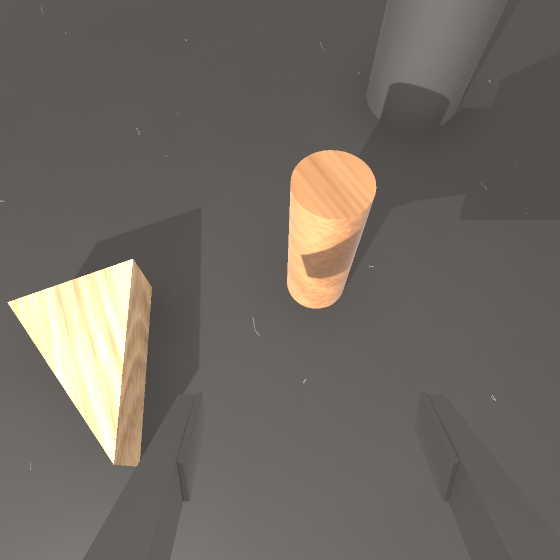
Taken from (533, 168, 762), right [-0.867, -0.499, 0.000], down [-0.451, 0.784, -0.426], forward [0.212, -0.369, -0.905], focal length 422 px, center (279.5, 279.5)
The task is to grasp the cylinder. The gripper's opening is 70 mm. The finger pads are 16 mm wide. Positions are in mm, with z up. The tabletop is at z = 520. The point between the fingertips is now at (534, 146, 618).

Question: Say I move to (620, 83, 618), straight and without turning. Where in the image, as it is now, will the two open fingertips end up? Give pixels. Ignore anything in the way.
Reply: (120, 175) and (284, 175)

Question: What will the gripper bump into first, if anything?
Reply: The cylinder

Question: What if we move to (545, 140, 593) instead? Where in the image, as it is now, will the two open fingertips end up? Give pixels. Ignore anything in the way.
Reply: (198, 393) and (376, 393)

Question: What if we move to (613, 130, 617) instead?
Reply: (59, 268) and (240, 268)

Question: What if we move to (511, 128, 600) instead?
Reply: (290, 407) and (478, 407)

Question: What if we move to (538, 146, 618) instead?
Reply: (196, 405) and (407, 405)

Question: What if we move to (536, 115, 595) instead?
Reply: (253, 349) and (425, 349)

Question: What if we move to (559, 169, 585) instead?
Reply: (132, 442) and (310, 442)

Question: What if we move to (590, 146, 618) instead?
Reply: (75, 330) and (271, 330)

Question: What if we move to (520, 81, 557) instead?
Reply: (318, 328) and (455, 328)
